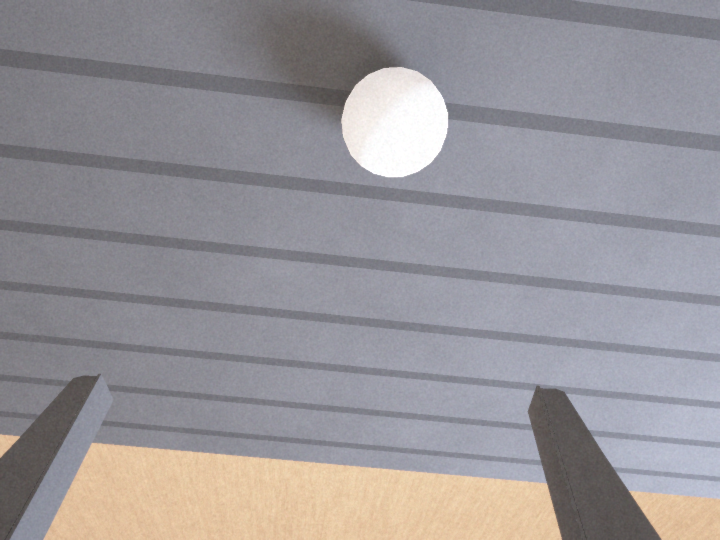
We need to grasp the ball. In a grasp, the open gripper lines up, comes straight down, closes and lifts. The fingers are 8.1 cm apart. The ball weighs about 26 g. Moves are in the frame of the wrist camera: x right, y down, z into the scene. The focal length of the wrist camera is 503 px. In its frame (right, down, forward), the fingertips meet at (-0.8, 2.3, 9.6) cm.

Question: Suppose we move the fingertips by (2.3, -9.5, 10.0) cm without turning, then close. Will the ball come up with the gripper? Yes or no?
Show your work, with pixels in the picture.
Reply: Open fingertips: (295, 84) and (503, 87)
Their height above the table: 2.6 cm
Way in: clear.
The fingers overlap it by 1.4 cm from their tips.
They meet a corner or a slope.
That's too steep for friction to hold.
Answer: No
